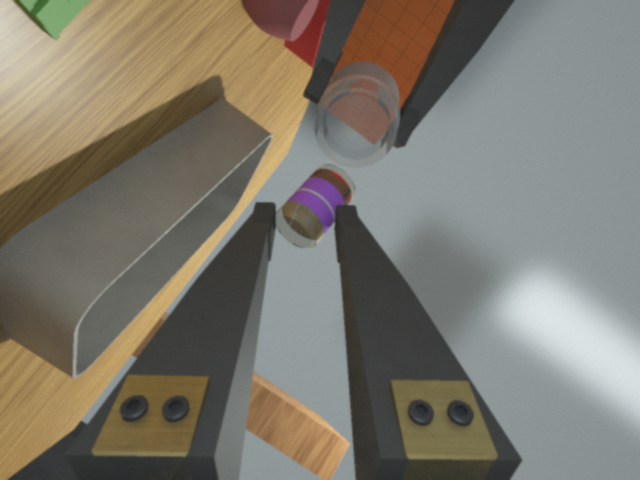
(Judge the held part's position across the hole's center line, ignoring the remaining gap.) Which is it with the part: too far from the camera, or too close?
Too far from the camera, 24.1 mm.
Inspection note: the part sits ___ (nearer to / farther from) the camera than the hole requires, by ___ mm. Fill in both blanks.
Farther from, 24.1 mm
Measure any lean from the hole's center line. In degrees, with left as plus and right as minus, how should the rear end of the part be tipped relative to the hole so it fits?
-21°
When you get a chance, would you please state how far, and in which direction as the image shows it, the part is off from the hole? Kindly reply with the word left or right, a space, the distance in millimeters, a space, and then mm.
left 3.3 mm
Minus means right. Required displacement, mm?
-3.3 mm
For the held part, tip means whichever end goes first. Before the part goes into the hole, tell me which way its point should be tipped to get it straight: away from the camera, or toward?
Away
